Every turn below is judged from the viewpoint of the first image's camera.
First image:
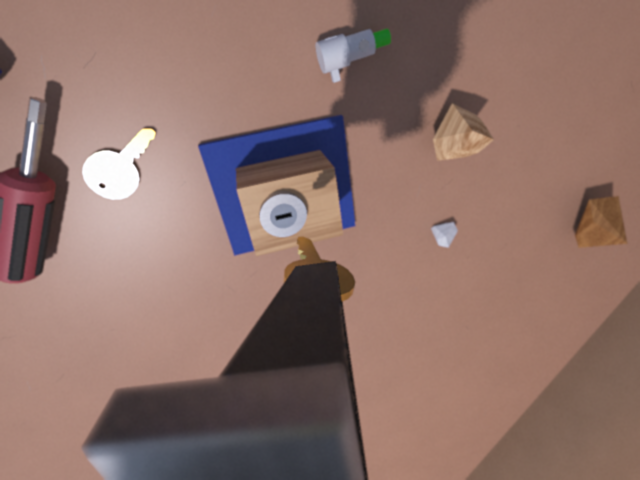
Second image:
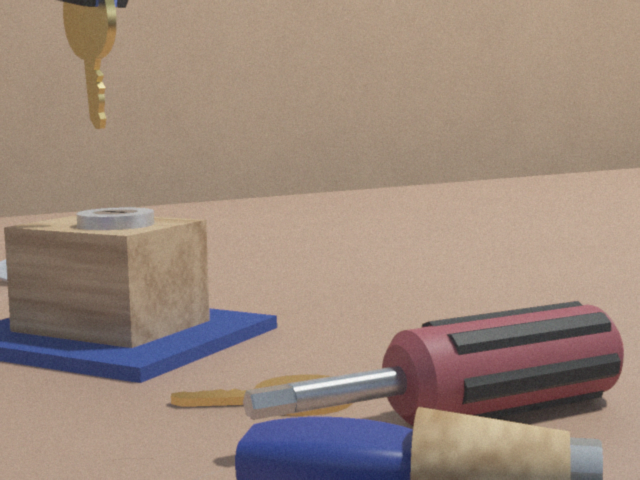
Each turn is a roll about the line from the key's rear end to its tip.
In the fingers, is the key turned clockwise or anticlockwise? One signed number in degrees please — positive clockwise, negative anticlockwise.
17
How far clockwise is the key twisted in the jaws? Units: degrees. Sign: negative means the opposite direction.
17
